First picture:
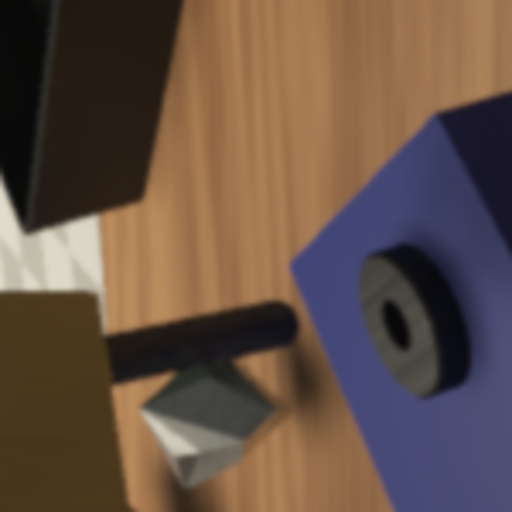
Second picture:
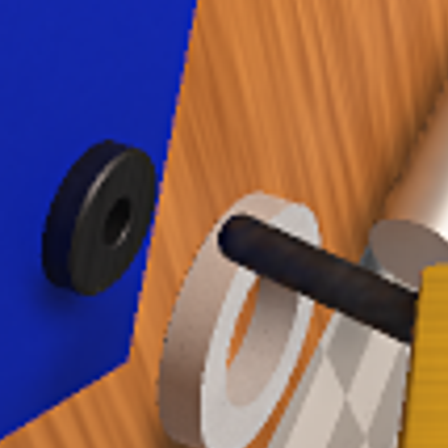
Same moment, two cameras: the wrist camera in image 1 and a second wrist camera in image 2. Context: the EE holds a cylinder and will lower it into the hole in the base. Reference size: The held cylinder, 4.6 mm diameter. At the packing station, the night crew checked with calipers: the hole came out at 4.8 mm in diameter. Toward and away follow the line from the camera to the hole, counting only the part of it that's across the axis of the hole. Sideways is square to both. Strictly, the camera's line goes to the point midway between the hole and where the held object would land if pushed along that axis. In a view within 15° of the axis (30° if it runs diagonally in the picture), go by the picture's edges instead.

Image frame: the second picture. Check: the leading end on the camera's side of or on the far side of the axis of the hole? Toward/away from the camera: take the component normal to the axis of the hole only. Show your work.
The second picture: leading end at [221, 229], hole at [118, 222]
The first picture: leading end at [295, 319], hole at [395, 325]
Let g be the gap along the axis, d the offset away from the second picture's camera, and s the offset downward in the second picture
s ≈ -2.4 mm
In the second picture it looks 10.1 mm out along the axis: 0.87 g + 0.49 d = 10.1
In the first picture it looks -3.5 mm across the axis (down is positive): -0.97 d + 0.25 s = -3.5
Solving: g = 9.9 mm, d = 3.0 mm
Answer: Far side

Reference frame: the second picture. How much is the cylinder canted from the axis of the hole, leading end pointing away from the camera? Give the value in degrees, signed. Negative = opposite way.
-6

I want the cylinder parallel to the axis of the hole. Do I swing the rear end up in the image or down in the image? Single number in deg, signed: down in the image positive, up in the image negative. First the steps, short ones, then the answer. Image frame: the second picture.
Leading end at [221, 229]
20 mm back along its center line: [395, 310]
If it were straight, that would be at [397, 286]
The difference has a component of 23.6 px down in the image
At about 11.36 px/mm, that's 23.6 / 11.36 = 2.1 mm
Its rear end leans asin(2.1 / 20) = 6° that way, so its leading end points up in the image
Answer: -6
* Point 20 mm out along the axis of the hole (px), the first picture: [227, 384]
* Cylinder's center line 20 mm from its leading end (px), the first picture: [125, 357]
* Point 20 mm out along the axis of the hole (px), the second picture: [288, 279]
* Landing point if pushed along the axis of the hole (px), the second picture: [140, 203]
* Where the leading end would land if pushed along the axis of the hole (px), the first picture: [375, 292]

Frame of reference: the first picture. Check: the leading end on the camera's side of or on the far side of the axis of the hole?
Far side

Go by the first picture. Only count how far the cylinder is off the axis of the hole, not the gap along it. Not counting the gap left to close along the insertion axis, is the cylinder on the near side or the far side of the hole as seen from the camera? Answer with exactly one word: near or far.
far

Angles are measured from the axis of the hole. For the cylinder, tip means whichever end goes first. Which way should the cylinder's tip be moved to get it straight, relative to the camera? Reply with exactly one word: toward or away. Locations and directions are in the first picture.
toward

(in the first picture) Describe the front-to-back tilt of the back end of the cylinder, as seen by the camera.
Leaning toward the camera
